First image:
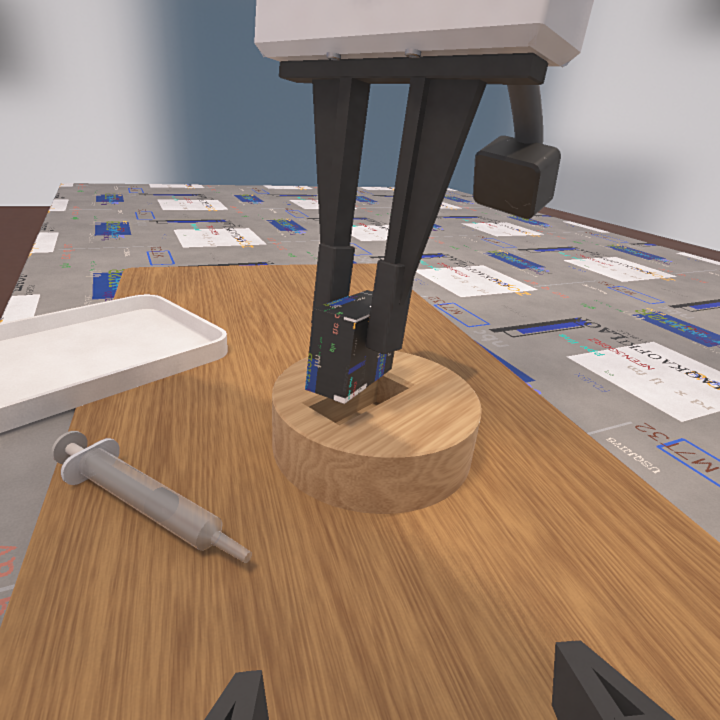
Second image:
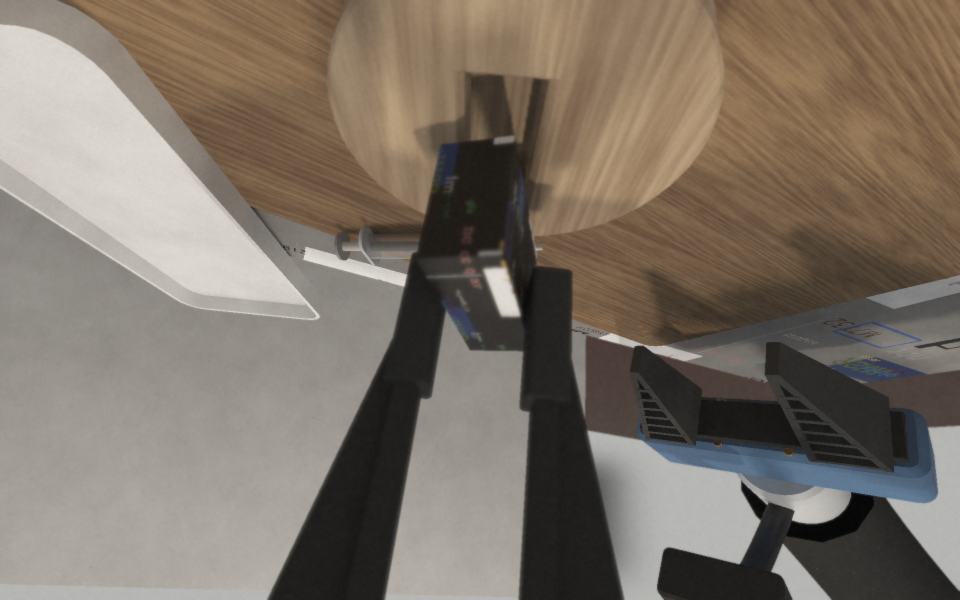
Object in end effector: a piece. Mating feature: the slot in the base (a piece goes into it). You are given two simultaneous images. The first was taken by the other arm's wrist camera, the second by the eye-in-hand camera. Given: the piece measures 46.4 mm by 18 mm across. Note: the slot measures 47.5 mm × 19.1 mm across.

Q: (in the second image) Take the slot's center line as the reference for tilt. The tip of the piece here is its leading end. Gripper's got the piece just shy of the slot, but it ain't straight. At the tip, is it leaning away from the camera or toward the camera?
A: Away

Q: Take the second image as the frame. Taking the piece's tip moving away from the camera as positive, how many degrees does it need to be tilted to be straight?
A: -6°

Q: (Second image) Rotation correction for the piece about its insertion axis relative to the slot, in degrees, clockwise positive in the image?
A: +15

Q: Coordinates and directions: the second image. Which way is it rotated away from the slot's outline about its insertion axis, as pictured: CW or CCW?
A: CCW

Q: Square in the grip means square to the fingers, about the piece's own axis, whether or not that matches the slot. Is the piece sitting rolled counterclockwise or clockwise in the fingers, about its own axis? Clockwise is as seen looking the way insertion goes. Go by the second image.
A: counterclockwise

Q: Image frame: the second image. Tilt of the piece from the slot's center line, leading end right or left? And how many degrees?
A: right, 1°

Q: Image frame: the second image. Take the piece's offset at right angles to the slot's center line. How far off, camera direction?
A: 8.1 mm too far from the camera.

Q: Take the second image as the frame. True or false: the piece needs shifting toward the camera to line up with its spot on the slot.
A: True

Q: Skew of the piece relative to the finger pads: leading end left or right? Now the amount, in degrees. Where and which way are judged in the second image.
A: 0°

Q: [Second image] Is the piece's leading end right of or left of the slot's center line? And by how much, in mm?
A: right, 0.6 mm

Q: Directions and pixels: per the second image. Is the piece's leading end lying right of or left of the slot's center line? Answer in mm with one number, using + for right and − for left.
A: 0.6

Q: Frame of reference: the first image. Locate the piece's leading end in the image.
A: [351, 378]

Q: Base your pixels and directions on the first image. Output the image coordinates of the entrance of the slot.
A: [361, 393]

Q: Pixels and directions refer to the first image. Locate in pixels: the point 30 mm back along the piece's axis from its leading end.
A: [360, 311]

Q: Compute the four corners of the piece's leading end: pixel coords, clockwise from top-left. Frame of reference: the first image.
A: [304, 389], [357, 358], [391, 369], [344, 403]

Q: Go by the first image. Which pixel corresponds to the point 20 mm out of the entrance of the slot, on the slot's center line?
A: [364, 353]

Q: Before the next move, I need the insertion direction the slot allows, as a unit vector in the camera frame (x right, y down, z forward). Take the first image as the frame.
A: [-0.07, 0.89, 0.44]

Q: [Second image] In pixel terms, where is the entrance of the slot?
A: [498, 156]

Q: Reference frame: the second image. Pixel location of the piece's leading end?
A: [495, 206]

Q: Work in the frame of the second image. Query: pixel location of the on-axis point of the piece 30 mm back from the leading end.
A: [484, 299]

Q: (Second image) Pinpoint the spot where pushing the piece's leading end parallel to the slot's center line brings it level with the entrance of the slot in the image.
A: [498, 176]

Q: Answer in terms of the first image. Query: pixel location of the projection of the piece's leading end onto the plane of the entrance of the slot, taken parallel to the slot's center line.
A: [350, 399]

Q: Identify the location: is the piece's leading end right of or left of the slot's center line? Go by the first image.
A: left

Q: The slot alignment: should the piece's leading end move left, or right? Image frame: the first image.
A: right
